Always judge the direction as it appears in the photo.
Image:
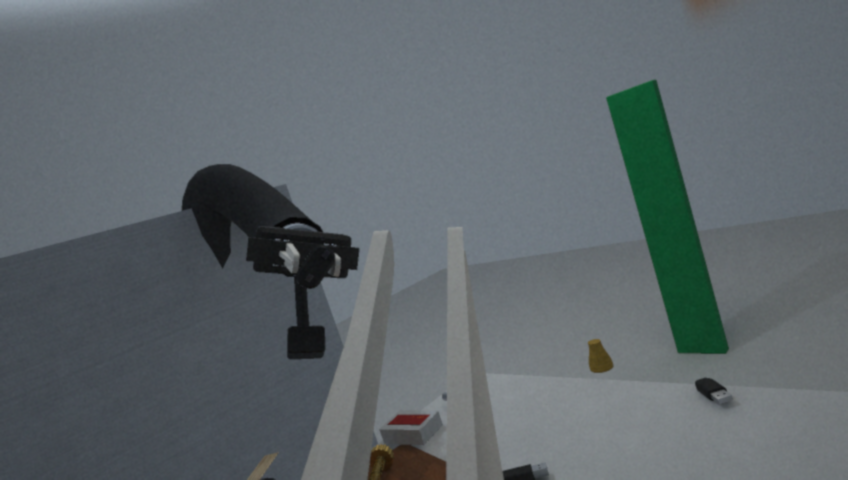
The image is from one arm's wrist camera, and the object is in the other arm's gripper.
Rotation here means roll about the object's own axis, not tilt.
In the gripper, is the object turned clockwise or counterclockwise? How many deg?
29° clockwise
